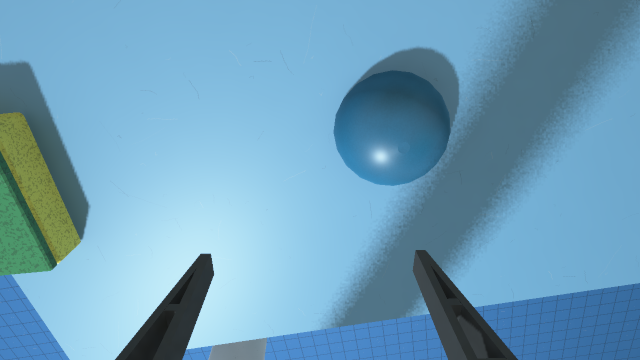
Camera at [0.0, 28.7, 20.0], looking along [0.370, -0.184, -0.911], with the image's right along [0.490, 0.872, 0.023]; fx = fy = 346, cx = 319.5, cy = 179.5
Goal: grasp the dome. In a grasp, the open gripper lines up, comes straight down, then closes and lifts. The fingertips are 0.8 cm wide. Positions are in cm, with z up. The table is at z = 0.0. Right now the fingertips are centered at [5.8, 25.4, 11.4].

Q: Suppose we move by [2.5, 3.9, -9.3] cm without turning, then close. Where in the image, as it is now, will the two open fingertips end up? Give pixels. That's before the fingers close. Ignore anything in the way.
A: [341, 159] and [451, 158]

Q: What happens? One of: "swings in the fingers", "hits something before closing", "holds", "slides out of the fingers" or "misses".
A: slides out of the fingers
